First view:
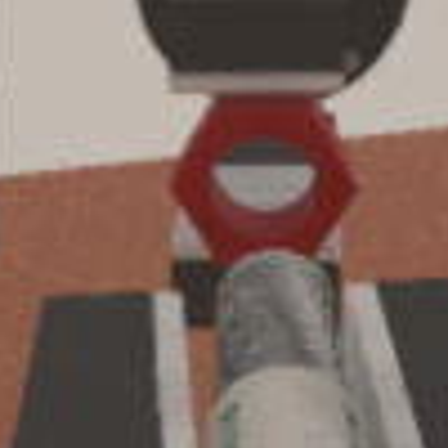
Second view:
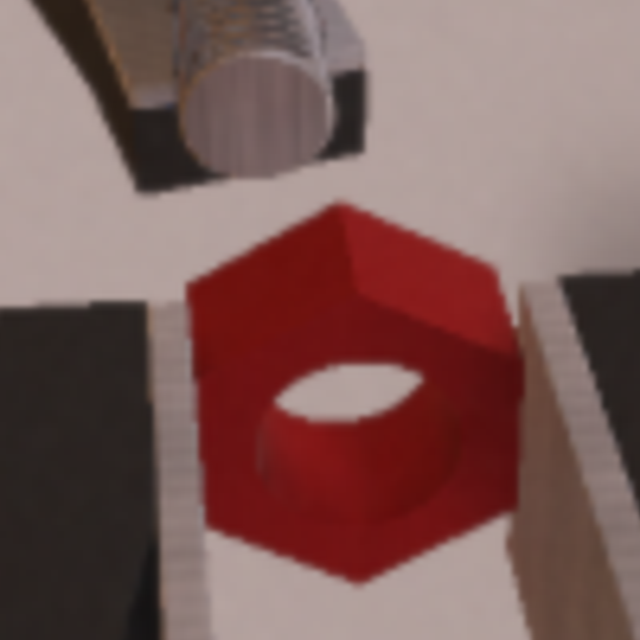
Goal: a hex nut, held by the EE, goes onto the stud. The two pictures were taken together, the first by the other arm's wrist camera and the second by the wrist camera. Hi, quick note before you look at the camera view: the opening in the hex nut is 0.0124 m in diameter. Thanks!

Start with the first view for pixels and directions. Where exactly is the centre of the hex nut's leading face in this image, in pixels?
[263, 189]
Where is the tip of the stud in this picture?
[274, 303]
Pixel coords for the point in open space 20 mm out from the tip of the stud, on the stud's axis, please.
[269, 236]
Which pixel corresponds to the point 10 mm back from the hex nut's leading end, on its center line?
[264, 163]
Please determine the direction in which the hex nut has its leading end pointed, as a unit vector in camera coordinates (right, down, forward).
[-0.15, 0.32, -0.94]
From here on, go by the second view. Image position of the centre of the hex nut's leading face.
[339, 344]
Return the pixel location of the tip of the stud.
[256, 118]
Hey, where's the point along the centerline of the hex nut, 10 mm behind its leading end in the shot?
[358, 444]
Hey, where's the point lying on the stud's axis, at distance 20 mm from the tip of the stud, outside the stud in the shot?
[274, 283]
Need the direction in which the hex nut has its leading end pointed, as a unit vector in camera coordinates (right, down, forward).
[0.00, -0.51, 0.86]
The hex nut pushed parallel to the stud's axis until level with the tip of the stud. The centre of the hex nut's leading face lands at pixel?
[307, 122]
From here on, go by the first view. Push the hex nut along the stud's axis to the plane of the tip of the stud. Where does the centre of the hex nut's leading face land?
[269, 268]
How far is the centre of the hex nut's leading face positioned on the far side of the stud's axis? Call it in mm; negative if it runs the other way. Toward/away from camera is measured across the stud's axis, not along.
-3.8
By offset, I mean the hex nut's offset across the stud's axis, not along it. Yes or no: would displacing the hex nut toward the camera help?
No
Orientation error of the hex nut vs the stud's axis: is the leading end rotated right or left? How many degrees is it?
Left, 3°
